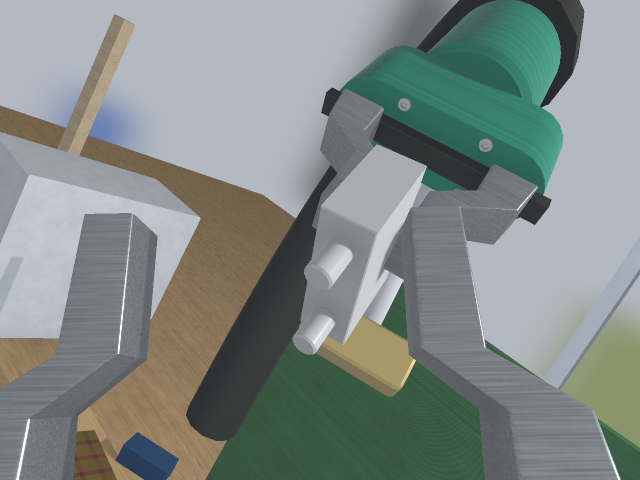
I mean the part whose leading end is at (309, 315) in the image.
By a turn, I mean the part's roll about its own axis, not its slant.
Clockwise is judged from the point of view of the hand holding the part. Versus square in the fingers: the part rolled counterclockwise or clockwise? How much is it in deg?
clockwise, 5.0 deg
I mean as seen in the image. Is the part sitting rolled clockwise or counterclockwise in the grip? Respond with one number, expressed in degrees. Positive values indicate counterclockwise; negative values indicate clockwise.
5.0
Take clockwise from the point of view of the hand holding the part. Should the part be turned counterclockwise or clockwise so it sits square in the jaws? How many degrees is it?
counterclockwise, 5.0 deg
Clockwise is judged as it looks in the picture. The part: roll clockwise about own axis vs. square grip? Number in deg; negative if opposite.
-5.0
